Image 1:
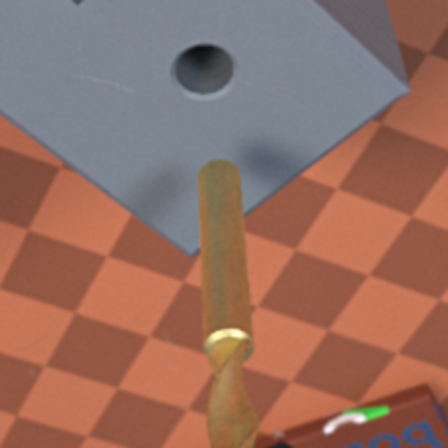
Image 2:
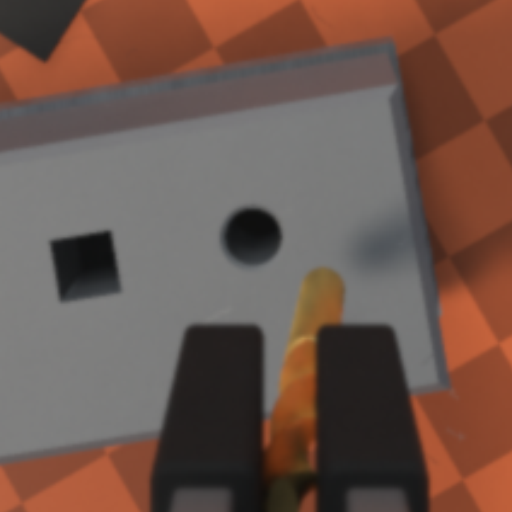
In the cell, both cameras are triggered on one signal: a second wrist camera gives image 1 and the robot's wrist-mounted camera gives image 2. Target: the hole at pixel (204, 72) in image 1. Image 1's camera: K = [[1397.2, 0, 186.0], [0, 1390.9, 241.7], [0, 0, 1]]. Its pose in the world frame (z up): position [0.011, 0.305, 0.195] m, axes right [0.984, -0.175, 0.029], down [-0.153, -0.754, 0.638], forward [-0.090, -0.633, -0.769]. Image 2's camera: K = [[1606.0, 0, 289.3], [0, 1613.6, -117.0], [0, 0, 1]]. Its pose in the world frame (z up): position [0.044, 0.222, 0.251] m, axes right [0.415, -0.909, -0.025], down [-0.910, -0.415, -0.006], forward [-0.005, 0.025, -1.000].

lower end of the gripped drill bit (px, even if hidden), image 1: (218, 174)
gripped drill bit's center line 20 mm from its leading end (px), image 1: (224, 278)
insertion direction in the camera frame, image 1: [-0.03, -0.64, 0.77]
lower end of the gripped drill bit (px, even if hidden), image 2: (323, 288)
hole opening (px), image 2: (253, 237)
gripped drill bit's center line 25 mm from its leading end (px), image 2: (313, 345)
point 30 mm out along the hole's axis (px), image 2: (239, 299)
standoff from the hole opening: 8.1 mm
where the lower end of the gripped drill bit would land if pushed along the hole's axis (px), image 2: (323, 272)
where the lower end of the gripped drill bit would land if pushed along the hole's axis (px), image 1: (215, 136)
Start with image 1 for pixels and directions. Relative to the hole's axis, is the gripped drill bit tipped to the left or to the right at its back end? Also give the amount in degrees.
1° left
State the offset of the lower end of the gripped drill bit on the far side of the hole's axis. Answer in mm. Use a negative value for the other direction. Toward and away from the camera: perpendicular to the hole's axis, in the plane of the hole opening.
9.6
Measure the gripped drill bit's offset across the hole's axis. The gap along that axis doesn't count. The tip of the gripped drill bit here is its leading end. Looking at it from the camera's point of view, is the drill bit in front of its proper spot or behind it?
behind
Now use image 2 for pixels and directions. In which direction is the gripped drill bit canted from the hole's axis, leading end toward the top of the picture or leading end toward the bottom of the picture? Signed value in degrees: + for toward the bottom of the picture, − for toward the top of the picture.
1
